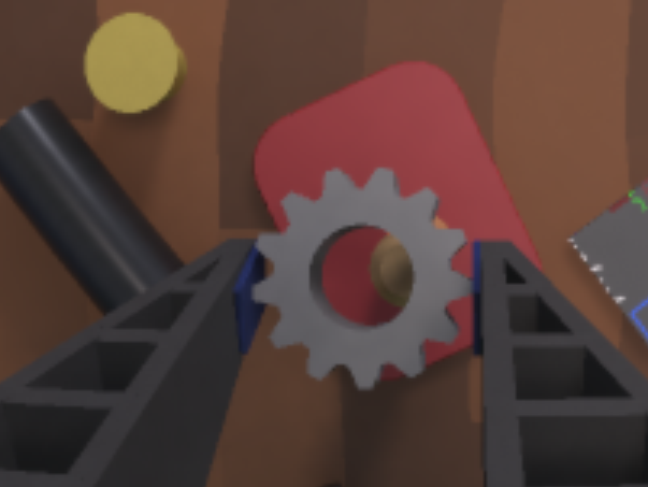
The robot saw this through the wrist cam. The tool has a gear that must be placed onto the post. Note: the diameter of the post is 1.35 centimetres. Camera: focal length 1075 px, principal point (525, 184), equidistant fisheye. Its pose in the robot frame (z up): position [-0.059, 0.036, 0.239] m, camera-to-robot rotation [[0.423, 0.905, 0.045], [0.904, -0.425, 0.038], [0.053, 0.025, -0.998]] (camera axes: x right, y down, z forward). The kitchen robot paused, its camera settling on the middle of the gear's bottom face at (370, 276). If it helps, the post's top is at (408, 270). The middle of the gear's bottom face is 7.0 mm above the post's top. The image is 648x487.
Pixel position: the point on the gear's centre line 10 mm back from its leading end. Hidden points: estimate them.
(363, 277)

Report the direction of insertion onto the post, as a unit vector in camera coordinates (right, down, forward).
[-0.05, -0.02, 1.00]

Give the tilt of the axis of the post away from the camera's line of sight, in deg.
7°

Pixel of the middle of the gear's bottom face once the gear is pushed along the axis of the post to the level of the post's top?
(373, 271)

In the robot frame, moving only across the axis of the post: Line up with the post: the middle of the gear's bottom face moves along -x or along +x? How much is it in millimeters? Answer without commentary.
+x, 2 mm

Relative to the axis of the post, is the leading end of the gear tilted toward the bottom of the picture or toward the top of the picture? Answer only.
Down

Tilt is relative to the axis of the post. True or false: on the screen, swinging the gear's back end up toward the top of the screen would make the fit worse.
True

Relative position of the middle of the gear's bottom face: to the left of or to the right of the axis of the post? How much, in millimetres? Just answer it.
Left, 6 mm

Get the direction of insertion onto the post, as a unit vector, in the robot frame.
[0.00, 0.00, -1.00]

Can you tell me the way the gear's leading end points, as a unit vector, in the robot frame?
[0.09, -0.04, -1.00]

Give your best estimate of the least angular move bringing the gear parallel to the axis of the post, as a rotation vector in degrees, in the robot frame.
[2, 5, 0]

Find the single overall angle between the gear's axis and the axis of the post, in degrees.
6°
